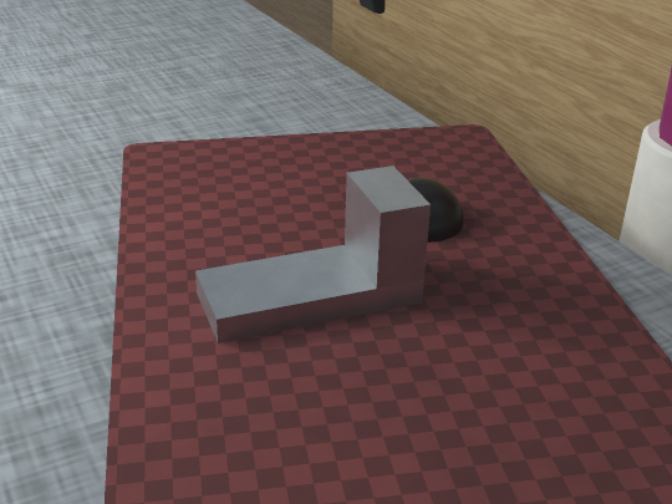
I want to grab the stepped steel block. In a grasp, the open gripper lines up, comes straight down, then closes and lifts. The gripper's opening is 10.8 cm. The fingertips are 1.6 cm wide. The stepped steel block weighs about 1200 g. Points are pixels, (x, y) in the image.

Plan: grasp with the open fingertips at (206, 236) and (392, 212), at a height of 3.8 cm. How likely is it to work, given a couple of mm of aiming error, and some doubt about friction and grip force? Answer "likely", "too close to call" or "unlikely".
unlikely
